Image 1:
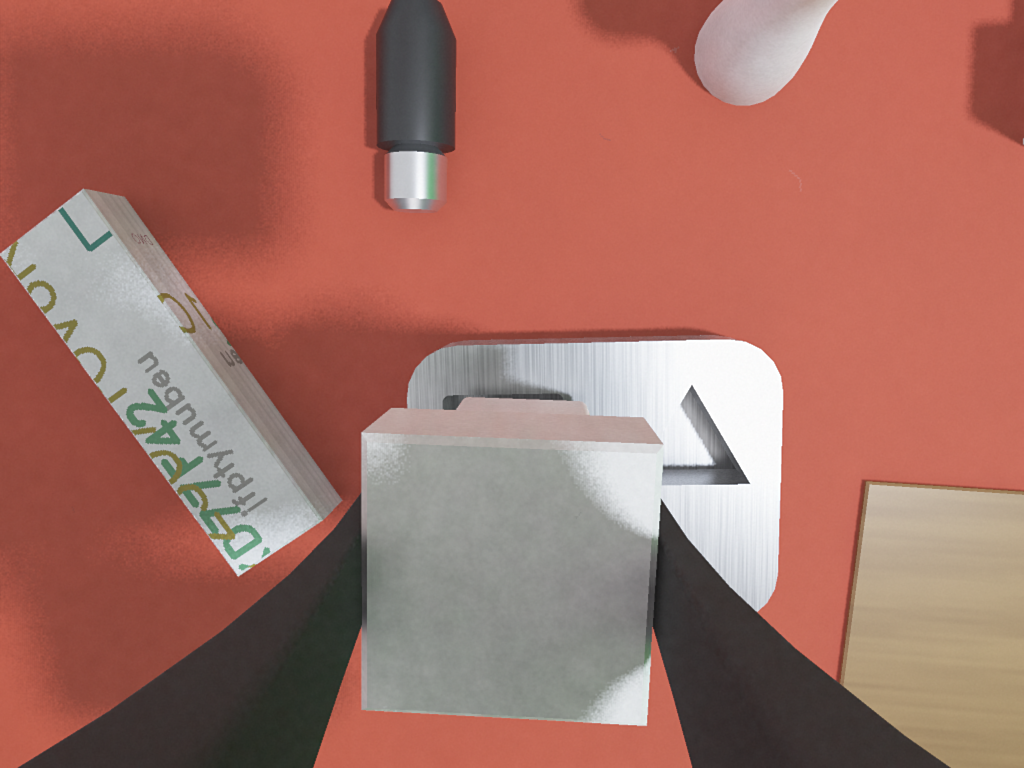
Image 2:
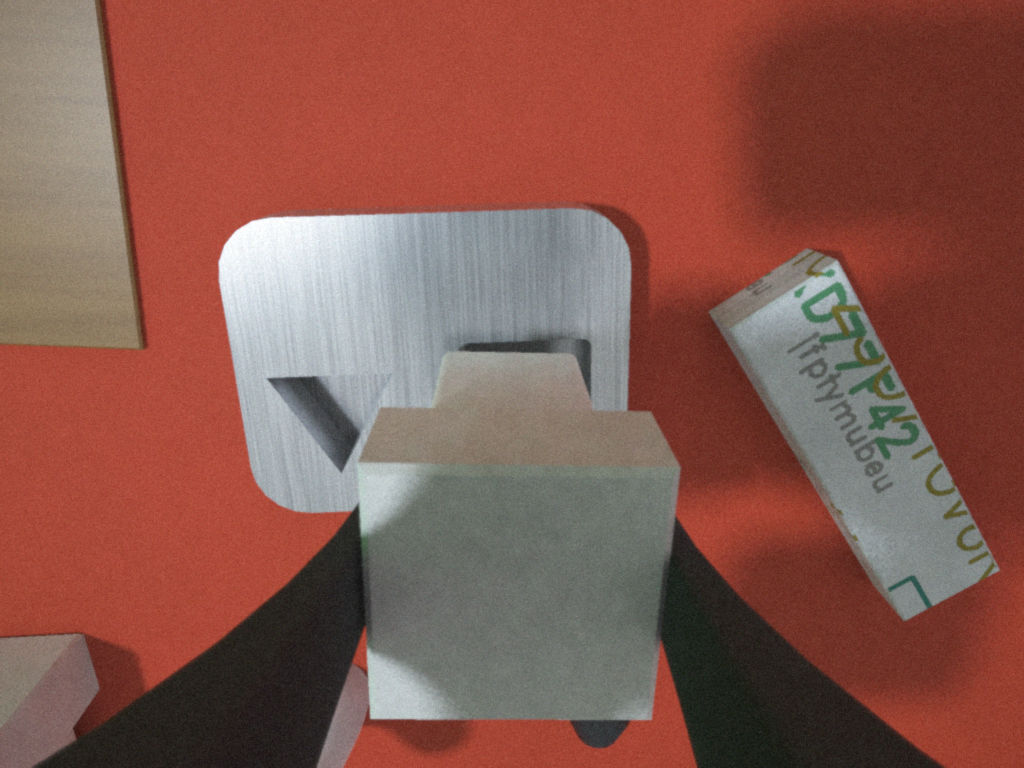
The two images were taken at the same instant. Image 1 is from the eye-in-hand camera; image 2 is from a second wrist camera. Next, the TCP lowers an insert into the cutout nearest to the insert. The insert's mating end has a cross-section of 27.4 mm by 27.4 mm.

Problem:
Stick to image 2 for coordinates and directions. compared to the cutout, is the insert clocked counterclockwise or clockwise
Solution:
clockwise
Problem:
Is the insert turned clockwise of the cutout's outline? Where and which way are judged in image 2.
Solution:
Yes.
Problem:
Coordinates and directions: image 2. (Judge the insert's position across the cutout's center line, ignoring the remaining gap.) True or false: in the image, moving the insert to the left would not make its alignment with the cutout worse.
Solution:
False
